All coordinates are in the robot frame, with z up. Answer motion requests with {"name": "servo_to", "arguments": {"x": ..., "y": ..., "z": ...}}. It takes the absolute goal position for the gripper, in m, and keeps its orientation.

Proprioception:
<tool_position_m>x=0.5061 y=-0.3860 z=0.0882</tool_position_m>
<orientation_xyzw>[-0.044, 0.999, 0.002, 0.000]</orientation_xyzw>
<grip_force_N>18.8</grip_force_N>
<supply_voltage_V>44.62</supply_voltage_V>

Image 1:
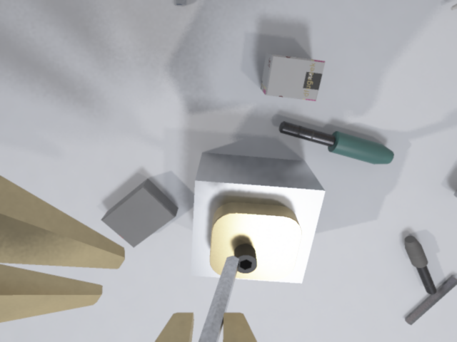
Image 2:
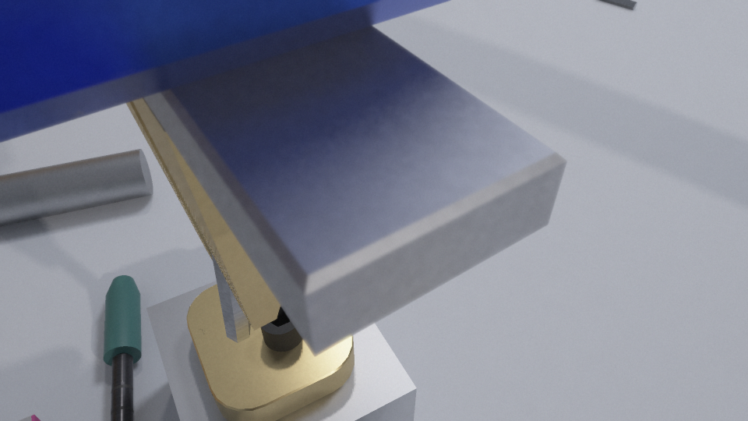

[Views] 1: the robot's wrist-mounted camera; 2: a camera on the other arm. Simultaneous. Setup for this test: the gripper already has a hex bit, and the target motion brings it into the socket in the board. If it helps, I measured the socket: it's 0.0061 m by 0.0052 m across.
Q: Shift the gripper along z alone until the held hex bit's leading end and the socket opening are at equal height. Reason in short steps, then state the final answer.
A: Now at x=0.5061 y=-0.3860 z=0.0882
Move by x=0.0000 y=0.0000 z=-0.0103
x: 0.5061 + 0.0000 = 0.5061
y: -0.3860 + 0.0000 = -0.3860
z: 0.0882 - 0.0103 = 0.0779
=> {"name": "servo_to", "arguments": {"x": 0.5061, "y": -0.3860, "z": 0.0779}}
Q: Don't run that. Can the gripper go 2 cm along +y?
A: {"name": "servo_to", "arguments": {"x": 0.5061, "y": -0.3660, "z": 0.0882}}
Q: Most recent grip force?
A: 18.8 N
